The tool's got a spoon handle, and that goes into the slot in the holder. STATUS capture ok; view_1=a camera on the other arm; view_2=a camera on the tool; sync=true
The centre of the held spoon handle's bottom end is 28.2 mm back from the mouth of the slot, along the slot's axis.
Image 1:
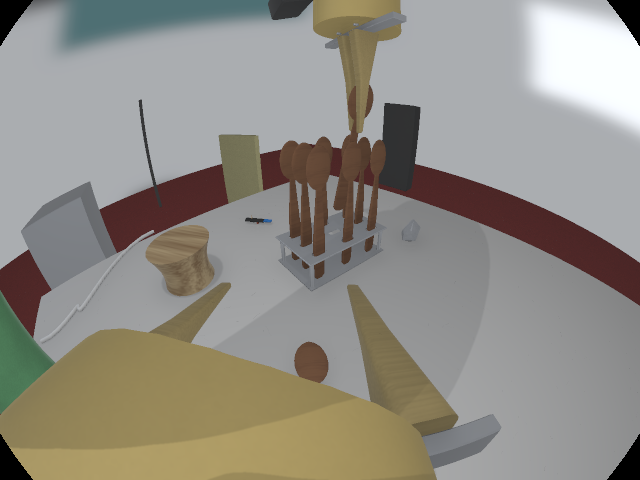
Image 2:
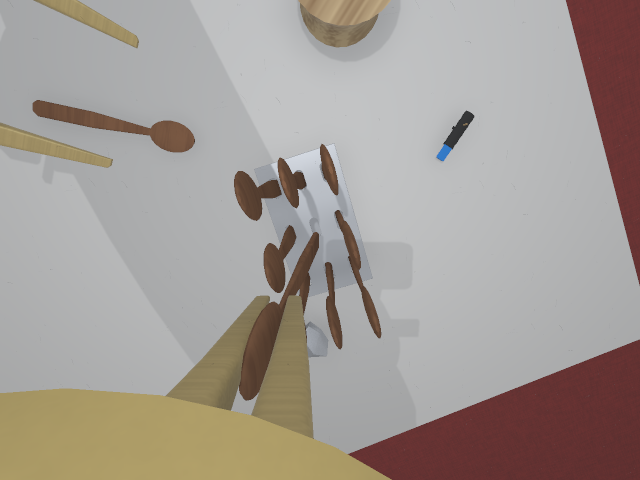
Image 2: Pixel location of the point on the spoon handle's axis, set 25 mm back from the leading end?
[311, 250]
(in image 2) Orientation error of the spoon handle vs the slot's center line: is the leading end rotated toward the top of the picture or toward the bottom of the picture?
Up
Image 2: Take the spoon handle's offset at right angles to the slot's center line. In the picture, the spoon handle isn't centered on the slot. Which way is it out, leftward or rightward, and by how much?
Rightward, 1.5 mm
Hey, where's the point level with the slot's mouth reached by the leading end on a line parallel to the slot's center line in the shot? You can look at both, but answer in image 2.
[317, 232]
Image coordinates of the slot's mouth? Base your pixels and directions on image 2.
[315, 227]
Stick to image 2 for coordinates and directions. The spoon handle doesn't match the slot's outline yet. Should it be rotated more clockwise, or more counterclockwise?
It should be rotated more counterclockwise.
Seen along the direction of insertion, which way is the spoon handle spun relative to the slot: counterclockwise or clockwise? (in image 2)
It's spun clockwise.
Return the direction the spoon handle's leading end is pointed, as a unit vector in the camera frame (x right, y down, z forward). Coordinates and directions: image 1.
[-0.14, 0.78, 0.61]
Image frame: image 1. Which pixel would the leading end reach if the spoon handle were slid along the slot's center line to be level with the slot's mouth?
[337, 230]
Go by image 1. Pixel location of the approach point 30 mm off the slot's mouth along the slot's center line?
[335, 209]
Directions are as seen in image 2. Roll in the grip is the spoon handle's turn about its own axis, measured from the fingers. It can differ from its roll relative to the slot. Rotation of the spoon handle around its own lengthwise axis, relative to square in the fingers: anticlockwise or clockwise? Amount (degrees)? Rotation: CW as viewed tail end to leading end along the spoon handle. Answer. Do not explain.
0°
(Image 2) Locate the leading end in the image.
[316, 239]
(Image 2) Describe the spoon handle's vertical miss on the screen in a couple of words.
Too far down
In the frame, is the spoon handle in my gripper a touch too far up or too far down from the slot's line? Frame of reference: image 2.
down
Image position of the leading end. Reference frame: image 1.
[338, 209]
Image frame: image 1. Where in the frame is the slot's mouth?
[334, 231]
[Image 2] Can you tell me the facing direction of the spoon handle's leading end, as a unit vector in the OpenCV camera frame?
[0.14, -0.32, 0.94]
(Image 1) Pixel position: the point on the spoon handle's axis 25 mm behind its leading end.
[342, 190]
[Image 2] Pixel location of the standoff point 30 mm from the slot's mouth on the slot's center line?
[314, 234]
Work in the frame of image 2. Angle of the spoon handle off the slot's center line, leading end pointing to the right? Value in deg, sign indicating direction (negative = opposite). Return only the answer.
8
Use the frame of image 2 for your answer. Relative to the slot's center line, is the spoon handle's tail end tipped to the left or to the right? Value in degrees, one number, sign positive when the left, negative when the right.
8
